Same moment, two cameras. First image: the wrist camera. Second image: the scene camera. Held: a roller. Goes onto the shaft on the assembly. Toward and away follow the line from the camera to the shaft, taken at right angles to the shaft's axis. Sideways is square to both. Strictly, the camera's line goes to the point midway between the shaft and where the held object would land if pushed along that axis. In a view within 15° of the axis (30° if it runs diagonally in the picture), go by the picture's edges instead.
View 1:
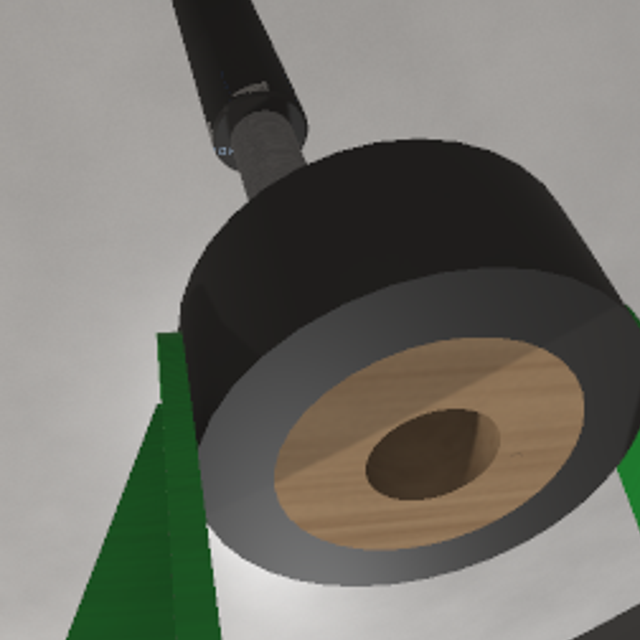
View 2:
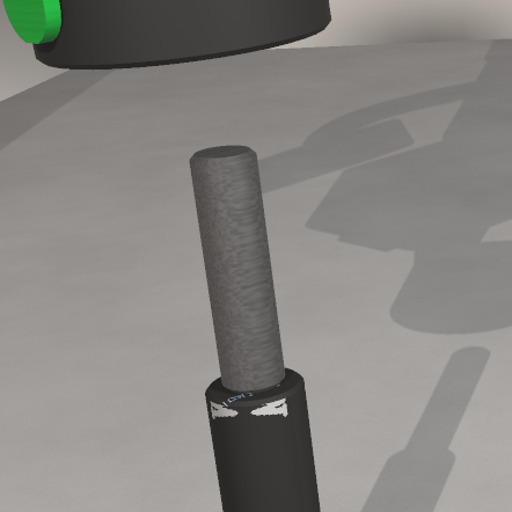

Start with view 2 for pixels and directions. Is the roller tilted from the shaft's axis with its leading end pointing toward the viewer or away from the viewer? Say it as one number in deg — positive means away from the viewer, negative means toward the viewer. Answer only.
0
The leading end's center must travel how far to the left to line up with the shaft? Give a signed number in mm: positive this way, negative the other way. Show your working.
Leading end at (187, 41), shaft at (222, 151)
Gap along the axis ≈ 14.7 mm
Pushed straight on, it lands at (202, 140)
Its miss has a component of 18.6 px to the left
Scale that way ≈ 7.04 px/mm
Offset = 18.6 / 7.04 = 2.6 mm
So: -2.6
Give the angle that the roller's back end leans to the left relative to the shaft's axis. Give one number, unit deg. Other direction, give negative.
+2
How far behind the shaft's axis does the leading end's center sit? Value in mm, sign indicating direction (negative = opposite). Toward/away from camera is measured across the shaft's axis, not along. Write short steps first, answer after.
View 2: leading end at (187, 41), shaft at (222, 151)
View 1: leading end at (383, 314), shaft at (316, 291)
Let g be the gap along the axis, d the offset away from view 2's camera, and s the offset to the right in view 2
s ≈ -2.6 mm
In view 2 it looks 16.3 mm out along the axis: 0.98 g + 0.21 d = 16.3
In view 1 it looks 5.8 mm across the axis (right is positive): 0.79 d + 0.62 s = 5.8
Solving: g = 14.6 mm, d = 9.4 mm
So: +9.4
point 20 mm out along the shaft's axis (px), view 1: (358, 417)
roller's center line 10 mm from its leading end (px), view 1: (408, 384)
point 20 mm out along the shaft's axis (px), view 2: (202, 10)
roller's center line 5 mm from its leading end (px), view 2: (181, 6)
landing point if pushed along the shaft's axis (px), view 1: (347, 227)
